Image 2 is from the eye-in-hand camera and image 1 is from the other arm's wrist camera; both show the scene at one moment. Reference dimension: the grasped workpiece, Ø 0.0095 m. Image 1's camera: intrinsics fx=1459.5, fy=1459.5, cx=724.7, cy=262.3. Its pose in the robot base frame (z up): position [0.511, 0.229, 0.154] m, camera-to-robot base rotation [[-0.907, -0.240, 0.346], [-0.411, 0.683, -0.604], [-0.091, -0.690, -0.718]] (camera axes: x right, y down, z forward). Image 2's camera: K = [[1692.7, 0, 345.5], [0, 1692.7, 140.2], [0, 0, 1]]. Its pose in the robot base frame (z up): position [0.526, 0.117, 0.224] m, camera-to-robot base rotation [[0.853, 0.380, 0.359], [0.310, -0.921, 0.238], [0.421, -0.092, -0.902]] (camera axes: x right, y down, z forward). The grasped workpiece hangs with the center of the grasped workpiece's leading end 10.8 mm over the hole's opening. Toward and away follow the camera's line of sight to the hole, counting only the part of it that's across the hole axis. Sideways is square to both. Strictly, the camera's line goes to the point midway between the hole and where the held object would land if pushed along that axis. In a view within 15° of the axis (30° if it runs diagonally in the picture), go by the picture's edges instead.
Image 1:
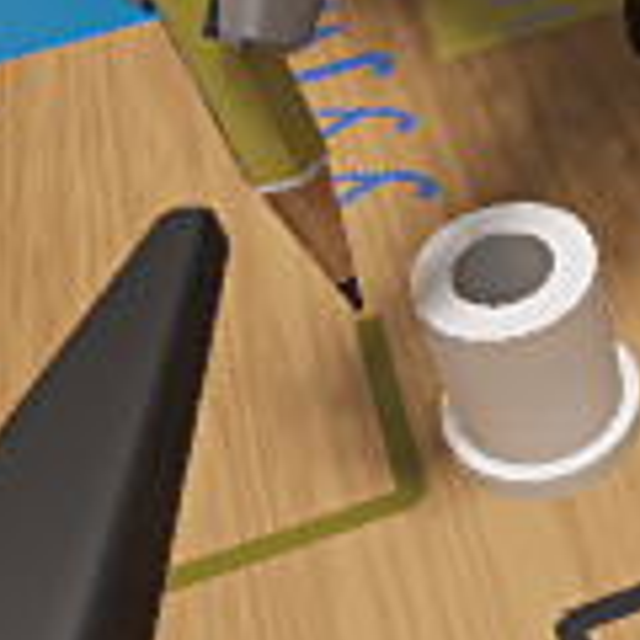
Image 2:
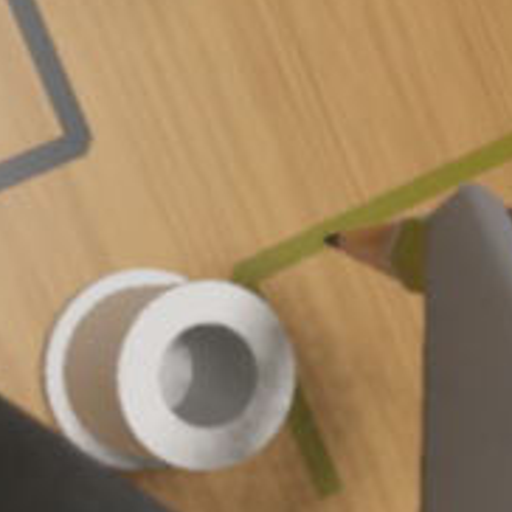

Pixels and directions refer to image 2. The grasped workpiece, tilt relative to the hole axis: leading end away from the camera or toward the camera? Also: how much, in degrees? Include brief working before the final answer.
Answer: Leading end at (326, 239)
10 mm back along its center line: (372, 245)
If it were straight, that would be at (362, 236)
The difference has a component of 10.6 px away from the camera
At about 7.95 px/mm, that's 10.6 / 7.95 = 1.3 mm
Its tail end leans asin(1.3 / 10) = 7° that way, so its leading end points toward the camera
=> toward, 7°
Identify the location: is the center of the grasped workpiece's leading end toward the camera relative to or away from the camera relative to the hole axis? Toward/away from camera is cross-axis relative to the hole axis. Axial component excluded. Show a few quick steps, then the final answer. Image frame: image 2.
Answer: Image 2: leading end at (326, 239), hole at (208, 375)
Image 1: leading end at (359, 308), hole at (502, 268)
Let g be the gap along the axis, d the offset away from image 2's camera, and s the offset downward in image 2
s ≈ -16.0 mm
In image 2 it looks 12.2 mm out along the axis: 0.35 g + 0.93 d + 0.1 s = 12.2
In image 1 it looks 0.1 mm out along the axis: 0.72 g + 0.26 d + 0.65 s = 0.1
Solving: g = 10.7 mm, d = 10.8 mm
=> away
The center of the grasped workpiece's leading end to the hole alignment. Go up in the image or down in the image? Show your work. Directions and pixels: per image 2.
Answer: Leading end at (326, 239), hole at (208, 375)
Gap along the axis ≈ 10.8 mm
Pushed straight in, it lands at (290, 243)
Its miss has a component of 131.4 px up in the image
Scale that way ≈ 8.2 px/mm
Offset = 131.4 / 8.2 = 16.0 mm
=> down
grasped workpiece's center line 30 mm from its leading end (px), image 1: (243, 77)
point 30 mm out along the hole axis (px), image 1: (445, 73)
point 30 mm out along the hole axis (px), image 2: (308, 384)
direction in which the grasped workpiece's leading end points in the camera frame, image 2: [-0.54, -0.02, 0.84]
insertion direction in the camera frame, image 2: [-0.42, 0.09, 0.90]
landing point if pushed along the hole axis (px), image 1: (385, 372)
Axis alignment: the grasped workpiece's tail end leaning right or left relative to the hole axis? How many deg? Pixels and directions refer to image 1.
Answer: left, 4°
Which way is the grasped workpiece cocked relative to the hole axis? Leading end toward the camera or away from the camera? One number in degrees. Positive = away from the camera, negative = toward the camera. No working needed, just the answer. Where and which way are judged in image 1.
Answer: -9
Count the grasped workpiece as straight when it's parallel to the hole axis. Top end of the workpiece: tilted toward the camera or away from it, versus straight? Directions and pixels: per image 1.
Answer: Away
